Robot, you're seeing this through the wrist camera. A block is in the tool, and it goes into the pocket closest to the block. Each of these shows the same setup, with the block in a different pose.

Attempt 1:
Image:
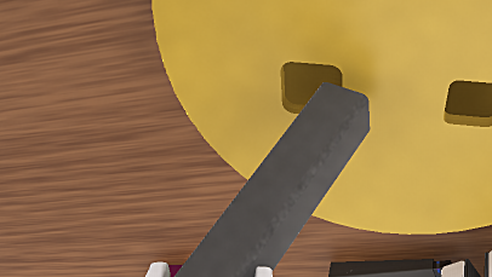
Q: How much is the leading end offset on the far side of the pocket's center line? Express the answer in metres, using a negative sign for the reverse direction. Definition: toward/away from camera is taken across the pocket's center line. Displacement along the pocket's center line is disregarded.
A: -0.0021
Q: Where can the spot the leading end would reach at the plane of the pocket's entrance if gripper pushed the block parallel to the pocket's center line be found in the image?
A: (349, 92)

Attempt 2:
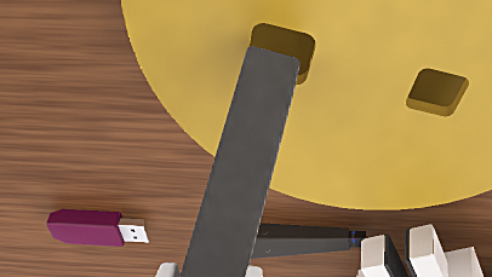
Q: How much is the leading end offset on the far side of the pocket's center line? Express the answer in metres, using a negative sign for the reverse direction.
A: 0.0011
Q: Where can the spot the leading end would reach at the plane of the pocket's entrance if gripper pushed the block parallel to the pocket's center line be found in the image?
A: (273, 57)

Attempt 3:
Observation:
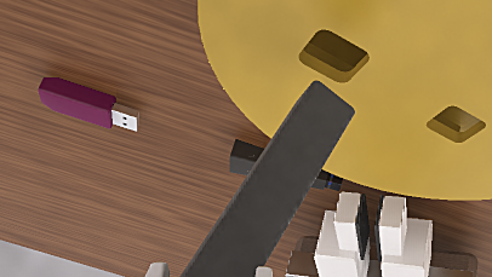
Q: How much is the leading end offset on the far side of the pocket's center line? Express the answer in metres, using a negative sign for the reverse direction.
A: -0.0007
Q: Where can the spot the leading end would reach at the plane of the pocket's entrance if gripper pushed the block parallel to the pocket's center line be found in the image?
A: (338, 57)

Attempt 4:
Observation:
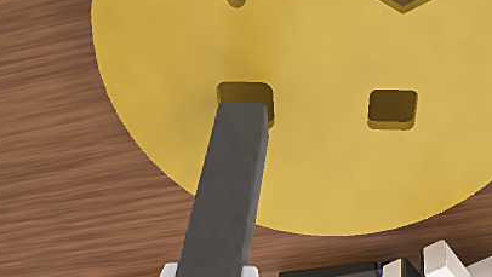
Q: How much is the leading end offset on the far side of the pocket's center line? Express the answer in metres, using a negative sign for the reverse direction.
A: -0.0010
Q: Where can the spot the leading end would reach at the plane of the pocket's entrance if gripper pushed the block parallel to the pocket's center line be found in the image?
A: (247, 104)

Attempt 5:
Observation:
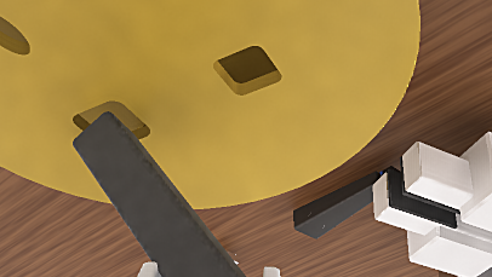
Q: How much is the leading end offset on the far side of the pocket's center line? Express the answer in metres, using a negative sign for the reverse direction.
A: 0.0020
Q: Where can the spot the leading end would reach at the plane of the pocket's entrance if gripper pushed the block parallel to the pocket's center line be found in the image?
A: (105, 129)

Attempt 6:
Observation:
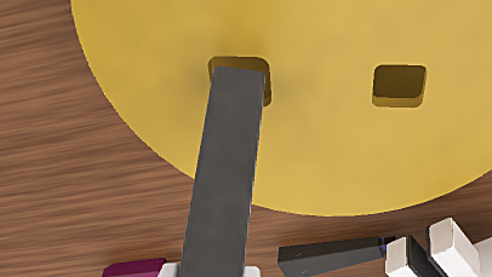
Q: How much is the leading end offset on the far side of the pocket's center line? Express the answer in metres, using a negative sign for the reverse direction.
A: -0.0007
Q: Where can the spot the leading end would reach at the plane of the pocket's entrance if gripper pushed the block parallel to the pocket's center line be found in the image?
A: (240, 80)

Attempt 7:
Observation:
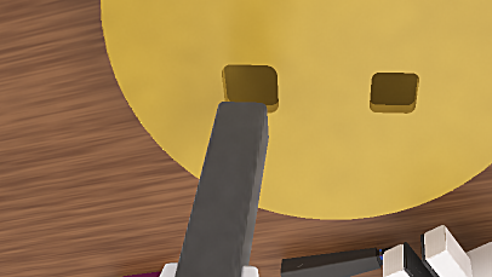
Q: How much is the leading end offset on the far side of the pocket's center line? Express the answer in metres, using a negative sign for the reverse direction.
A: 0.0000
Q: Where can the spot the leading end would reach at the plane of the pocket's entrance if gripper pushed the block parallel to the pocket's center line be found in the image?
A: (250, 89)
